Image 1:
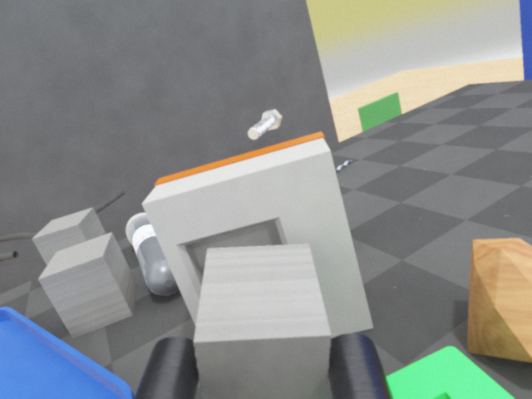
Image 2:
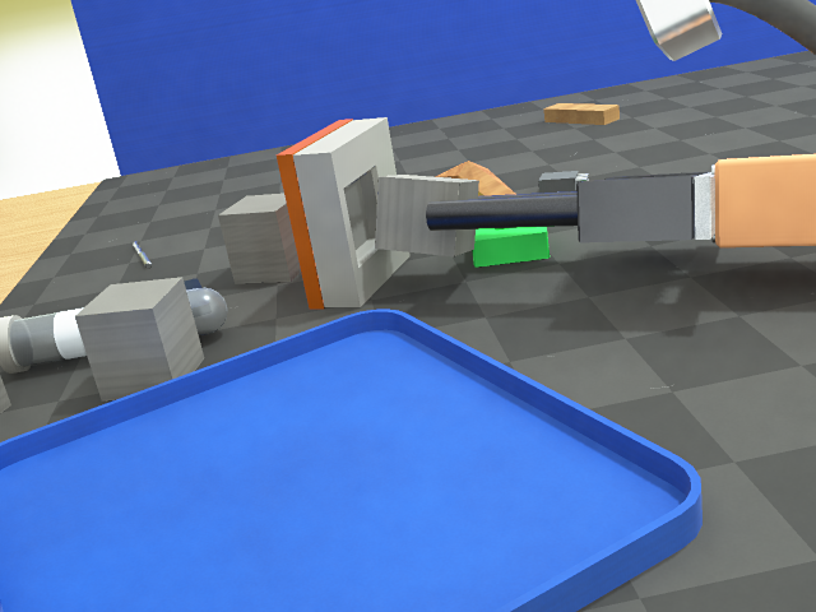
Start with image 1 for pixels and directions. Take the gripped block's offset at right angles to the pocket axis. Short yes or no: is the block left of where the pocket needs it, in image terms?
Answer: No
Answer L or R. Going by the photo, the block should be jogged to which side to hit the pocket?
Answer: L
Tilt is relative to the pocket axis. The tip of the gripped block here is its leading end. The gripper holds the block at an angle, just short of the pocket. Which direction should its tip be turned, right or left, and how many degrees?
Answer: Right, 3 degrees
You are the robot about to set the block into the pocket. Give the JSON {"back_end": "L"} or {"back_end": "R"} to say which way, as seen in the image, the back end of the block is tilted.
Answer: {"back_end": "R"}
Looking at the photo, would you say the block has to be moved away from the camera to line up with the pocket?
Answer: Yes
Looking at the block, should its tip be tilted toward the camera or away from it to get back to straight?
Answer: away
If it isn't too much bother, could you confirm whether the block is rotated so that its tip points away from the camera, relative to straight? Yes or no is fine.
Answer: No
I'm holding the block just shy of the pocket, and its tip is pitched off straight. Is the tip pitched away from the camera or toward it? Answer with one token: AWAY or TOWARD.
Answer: TOWARD
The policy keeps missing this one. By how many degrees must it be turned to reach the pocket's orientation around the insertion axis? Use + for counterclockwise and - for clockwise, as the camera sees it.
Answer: 15°
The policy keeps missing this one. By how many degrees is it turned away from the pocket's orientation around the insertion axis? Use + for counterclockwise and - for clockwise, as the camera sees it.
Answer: -15°
